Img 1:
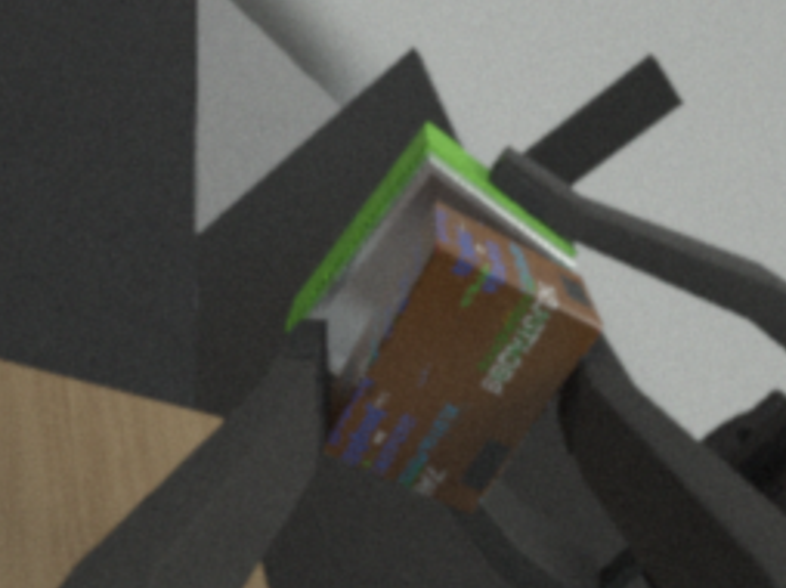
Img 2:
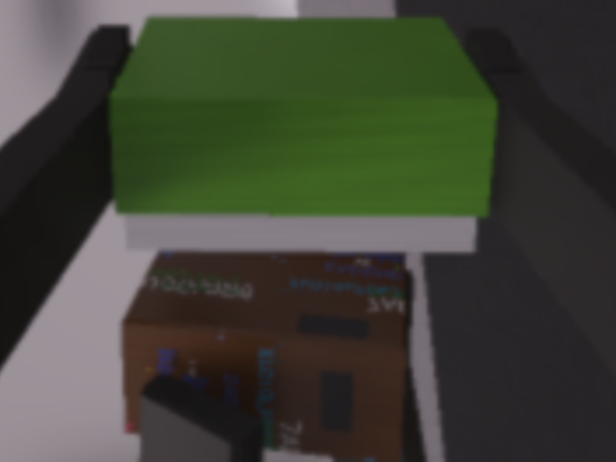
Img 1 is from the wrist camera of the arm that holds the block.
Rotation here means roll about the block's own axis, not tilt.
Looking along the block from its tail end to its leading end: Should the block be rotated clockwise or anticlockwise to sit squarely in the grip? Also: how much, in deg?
anticlockwise, 27 deg
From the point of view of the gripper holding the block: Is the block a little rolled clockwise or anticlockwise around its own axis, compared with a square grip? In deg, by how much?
clockwise, 27 deg
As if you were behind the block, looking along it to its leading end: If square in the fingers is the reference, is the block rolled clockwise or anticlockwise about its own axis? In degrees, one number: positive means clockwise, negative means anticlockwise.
27
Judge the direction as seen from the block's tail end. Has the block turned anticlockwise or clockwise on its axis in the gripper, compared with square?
clockwise
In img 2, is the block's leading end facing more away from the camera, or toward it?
toward
